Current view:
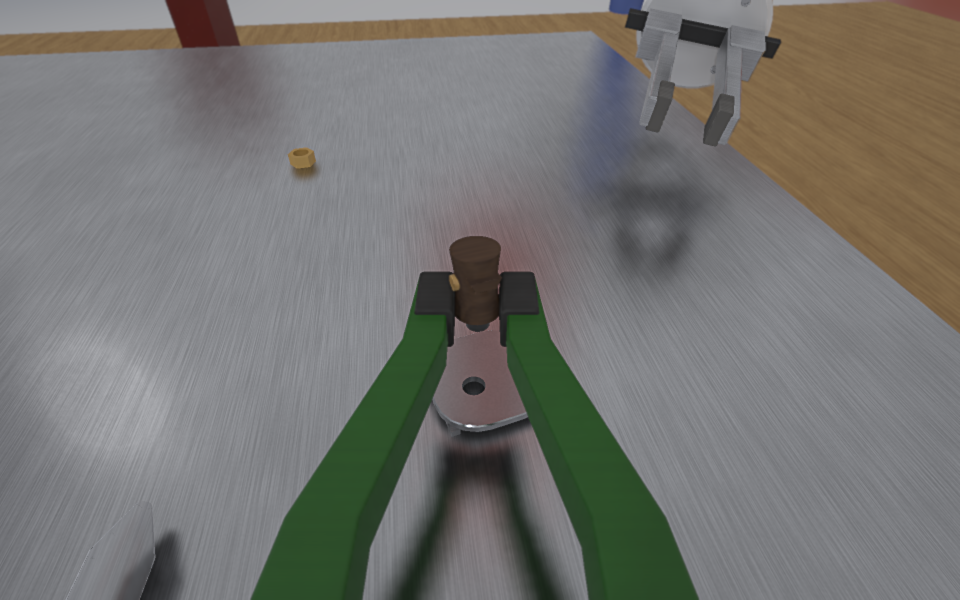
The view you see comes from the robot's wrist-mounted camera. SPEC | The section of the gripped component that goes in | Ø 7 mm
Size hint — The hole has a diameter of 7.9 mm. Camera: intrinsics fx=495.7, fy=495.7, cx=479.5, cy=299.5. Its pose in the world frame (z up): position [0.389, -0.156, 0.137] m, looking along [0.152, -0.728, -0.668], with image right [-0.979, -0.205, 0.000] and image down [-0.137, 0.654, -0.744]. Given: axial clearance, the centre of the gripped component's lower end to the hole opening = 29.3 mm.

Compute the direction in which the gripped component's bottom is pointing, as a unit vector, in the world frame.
[-0.04, 0.08, -1.00]
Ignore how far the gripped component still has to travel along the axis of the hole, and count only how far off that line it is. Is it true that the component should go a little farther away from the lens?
Yes
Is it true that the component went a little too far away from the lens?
No
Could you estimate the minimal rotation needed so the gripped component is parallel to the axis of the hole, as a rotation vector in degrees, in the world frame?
[-5, -3, 0]
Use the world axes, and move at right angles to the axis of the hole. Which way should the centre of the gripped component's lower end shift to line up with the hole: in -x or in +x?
+x
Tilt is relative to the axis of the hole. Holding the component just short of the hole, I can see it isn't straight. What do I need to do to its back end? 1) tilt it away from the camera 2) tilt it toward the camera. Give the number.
2
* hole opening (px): [473, 385]
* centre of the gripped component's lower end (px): [477, 324]
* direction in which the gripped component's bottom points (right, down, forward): [0.03, 0.80, 0.60]
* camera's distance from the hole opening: 16.7 cm
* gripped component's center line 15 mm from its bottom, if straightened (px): [477, 285]
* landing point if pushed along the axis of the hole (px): [478, 387]
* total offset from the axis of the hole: 1.6 mm
